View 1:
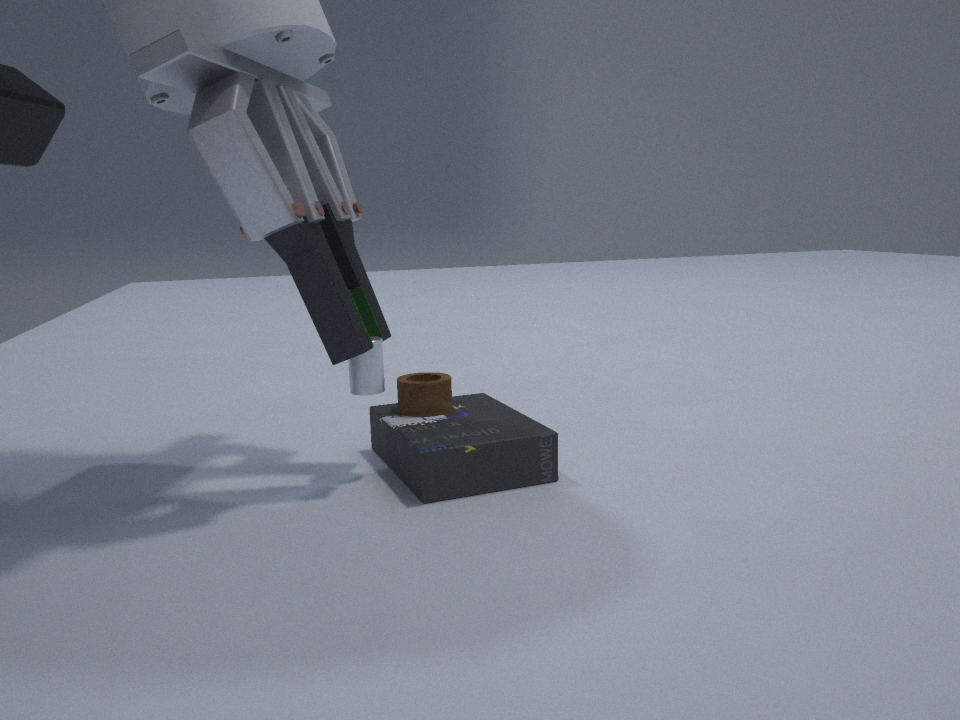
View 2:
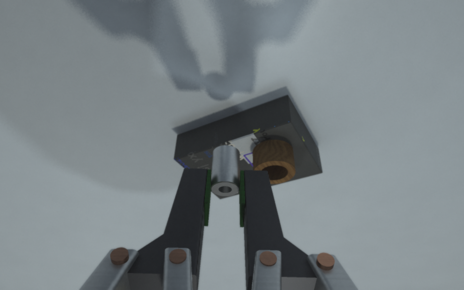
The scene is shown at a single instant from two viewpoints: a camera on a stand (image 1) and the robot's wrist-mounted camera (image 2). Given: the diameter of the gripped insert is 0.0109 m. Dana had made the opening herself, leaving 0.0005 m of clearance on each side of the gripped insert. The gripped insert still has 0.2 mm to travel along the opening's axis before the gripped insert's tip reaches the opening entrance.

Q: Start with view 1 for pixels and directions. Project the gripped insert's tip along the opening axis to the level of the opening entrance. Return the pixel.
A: [367, 391]
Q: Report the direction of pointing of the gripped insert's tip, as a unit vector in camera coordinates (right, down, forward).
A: [0.03, 0.98, 0.19]
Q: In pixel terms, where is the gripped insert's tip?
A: [367, 391]
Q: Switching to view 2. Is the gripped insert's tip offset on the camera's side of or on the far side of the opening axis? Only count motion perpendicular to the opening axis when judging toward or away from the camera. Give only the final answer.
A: Camera's side
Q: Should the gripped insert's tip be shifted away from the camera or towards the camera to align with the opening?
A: Away
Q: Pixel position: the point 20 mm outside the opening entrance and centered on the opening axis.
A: [277, 214]
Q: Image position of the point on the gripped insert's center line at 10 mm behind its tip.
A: [225, 174]
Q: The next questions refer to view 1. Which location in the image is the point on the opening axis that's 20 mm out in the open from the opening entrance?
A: [421, 319]
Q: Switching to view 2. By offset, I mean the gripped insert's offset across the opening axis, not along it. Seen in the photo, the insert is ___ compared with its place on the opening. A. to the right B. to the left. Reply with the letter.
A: B
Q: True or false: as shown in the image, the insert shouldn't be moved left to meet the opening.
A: True
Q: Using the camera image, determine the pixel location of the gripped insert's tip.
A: [226, 153]
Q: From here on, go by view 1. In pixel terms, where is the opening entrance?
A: [424, 377]
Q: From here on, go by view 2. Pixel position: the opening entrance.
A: [274, 172]
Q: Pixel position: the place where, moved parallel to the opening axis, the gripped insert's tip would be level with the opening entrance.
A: [226, 153]
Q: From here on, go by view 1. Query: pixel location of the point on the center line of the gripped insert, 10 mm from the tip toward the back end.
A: [365, 360]
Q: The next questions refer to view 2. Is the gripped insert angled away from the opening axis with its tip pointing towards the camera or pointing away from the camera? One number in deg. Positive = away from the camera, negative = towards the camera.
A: 0
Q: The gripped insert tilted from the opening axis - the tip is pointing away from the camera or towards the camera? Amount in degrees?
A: 0°
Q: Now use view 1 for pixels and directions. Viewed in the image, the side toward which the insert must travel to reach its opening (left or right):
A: Right
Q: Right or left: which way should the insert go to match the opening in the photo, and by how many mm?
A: Right, 19 mm
